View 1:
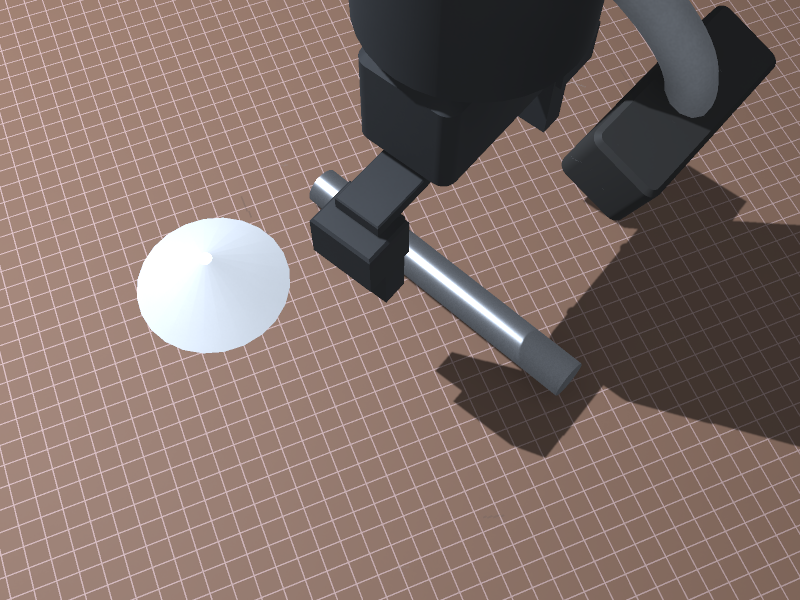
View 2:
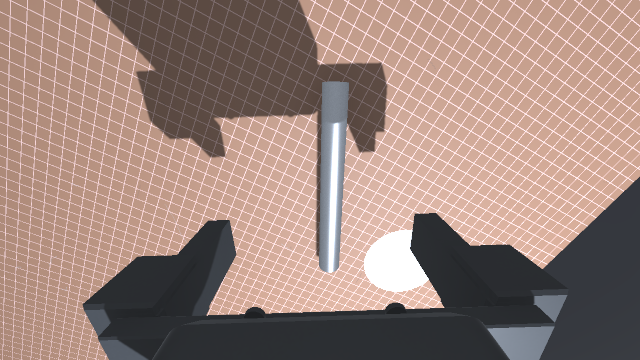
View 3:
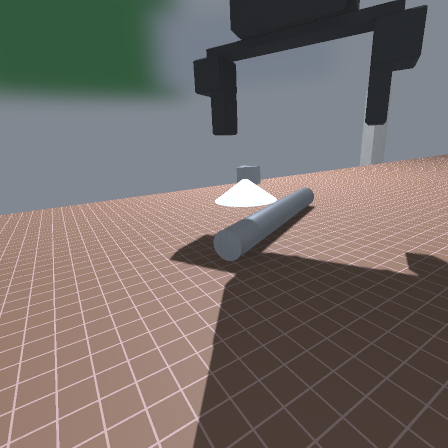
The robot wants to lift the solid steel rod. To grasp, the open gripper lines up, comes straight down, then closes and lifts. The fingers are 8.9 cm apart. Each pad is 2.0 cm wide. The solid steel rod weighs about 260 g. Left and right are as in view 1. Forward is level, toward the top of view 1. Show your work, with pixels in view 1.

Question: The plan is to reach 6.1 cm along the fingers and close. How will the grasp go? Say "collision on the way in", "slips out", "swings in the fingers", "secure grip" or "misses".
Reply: Open fingertips: (384, 337) and (508, 201)
Their height above the table: 0.5 cm
Way in: clear.
The fingers overlap it by 1.2 cm from their tips.
Width at the pads: 1.7 cm
Once gripped, the pads press on it head-on.
Weight: about 260 g
Center of mass: (439, 277), 0.1 cm horizontally from the middle of where it's gripped
The pads can hold that.
Answer: secure grip
